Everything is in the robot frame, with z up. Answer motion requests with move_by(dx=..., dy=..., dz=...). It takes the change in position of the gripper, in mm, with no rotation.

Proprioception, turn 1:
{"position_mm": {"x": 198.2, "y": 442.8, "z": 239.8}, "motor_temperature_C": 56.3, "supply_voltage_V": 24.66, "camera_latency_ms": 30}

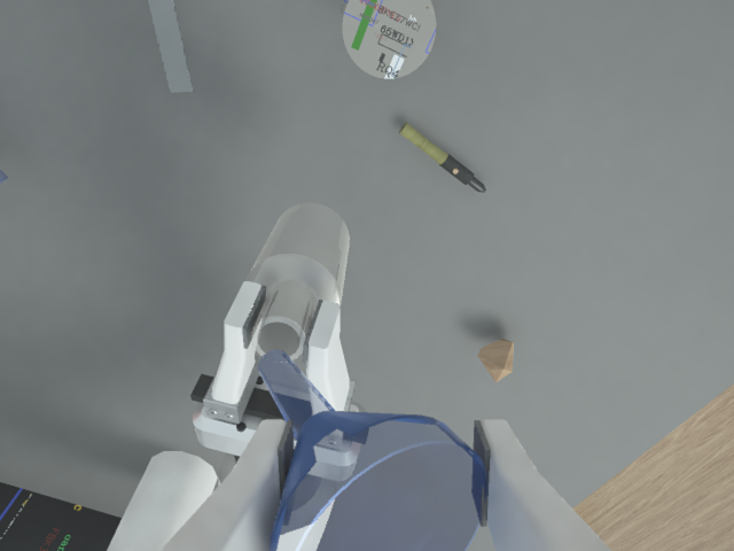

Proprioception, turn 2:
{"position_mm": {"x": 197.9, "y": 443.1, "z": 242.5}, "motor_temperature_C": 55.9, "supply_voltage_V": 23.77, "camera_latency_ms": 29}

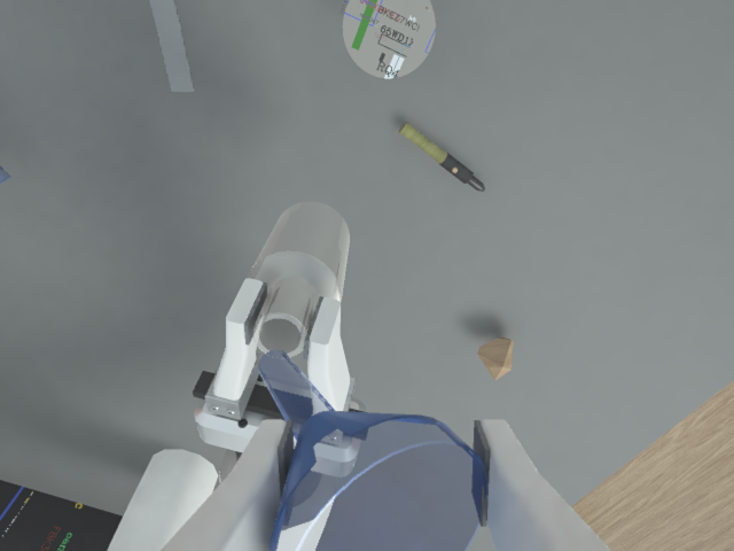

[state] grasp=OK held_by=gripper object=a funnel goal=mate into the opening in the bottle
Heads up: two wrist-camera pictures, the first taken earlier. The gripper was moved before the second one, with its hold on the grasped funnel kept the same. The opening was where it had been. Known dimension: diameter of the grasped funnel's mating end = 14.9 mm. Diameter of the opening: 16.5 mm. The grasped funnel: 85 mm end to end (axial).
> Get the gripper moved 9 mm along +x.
move_by(dx=9.0, dy=0.0, dz=0.0)
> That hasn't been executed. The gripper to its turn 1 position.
move_by(dx=0.3, dy=-0.3, dz=-2.7)
